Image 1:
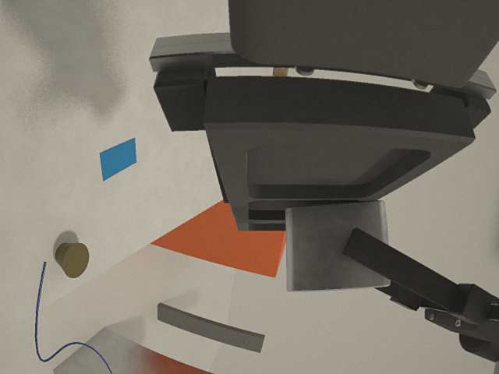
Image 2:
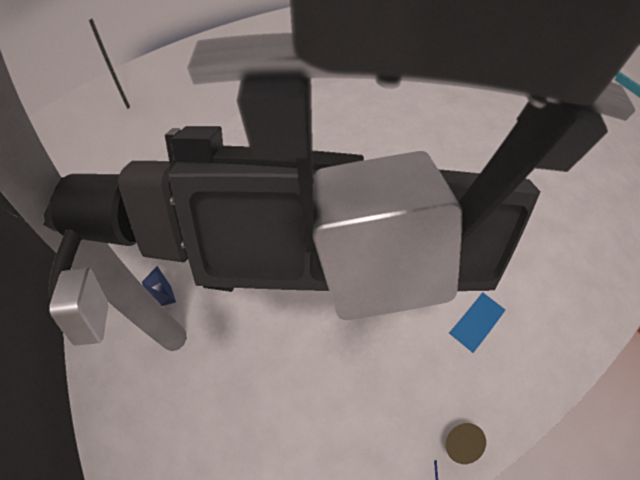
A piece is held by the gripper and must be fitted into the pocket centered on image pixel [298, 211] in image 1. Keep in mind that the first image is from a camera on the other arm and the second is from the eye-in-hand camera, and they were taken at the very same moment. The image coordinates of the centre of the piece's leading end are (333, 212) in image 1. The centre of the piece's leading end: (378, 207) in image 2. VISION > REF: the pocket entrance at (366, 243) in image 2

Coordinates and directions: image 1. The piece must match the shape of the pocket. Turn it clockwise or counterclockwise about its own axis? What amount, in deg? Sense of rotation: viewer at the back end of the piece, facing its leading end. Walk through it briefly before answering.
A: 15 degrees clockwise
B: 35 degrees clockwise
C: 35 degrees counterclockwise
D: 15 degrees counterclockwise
Across its leading end, its midline runs from (291, 215) to (375, 209)
Matched to the pocket, that would run from (291, 213) to (372, 211)
So it's rolled about 15° counterclockwise
Answer: A

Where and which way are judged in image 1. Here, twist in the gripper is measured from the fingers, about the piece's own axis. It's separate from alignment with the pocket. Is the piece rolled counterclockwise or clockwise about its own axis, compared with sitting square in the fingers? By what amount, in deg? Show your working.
Across its leading end, its midline runs from (291, 215) to (375, 209)
Square in the fingers, that would run from (291, 213) to (372, 211)
So it's rolled about 13° counterclockwise
Answer: counterclockwise, 13 degrees

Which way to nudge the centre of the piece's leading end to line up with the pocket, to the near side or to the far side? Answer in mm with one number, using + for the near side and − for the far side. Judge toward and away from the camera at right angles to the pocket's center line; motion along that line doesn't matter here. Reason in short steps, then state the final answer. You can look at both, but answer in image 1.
Image 1: leading end at (333, 212), pocket at (298, 211)
Image 2: leading end at (378, 207), pocket at (366, 243)
Let g be the gap along the axis, d the offset away from image 1's camera, and s the offset to the right in image 1
s ≈ 22.8 mm
In image 1 it looks 1.6 mm out along the axis: 0.98 g + 0.18 d - 0.01 s = 1.6
In image 2 it looks 9.7 mm across the axis (right is positive): 1.0 d + 0.01 s = 9.7
Solving: g = 0.1 mm, d = 9.5 mm
Answer: 9.5

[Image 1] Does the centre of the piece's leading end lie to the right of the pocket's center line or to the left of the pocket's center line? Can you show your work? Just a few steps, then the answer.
Leading end at (333, 212), pocket at (298, 211)
Gap along the axis ≈ 0.1 mm
Pushed straight in, it lands at (333, 212)
Its miss has a component of 35.3 px right
Scale that way ≈ 1.54 px/mm
Offset = 35.3 / 1.54 = 22.9 mm
Answer: right

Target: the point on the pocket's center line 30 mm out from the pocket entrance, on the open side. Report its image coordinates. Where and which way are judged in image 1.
(299, 259)

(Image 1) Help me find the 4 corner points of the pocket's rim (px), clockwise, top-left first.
(247, 200), (364, 199), (331, 219), (248, 220)

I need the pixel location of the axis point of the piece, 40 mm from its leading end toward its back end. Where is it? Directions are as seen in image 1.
(336, 273)

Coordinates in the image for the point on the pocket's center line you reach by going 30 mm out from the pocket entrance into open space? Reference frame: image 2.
(372, 280)

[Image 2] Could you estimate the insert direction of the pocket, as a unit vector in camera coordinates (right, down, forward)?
[-0.01, -0.63, 0.78]

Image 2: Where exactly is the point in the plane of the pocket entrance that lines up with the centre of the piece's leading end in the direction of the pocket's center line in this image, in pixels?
(378, 207)
